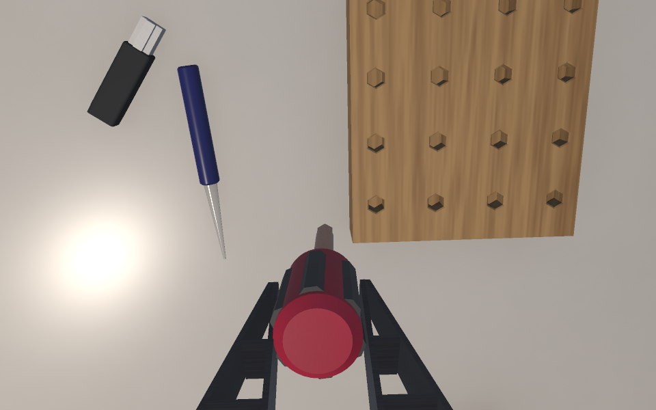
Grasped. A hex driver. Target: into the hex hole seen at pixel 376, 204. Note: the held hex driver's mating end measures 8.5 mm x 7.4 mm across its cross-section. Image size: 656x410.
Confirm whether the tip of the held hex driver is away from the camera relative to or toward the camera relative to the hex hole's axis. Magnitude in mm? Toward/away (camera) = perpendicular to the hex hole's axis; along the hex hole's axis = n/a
away, 4.7 mm
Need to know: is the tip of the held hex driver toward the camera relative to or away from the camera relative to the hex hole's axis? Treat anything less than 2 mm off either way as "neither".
away
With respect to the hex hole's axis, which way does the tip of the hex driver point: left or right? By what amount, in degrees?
right, 1°
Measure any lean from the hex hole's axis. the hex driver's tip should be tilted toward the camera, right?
yes
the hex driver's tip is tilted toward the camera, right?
no
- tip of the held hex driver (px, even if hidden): [325, 231]
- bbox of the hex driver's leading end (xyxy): [318, 224, 331, 238]
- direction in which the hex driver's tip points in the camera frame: [0.02, -0.17, 0.98]
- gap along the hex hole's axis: 9.6 mm
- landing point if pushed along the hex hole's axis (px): [324, 225]
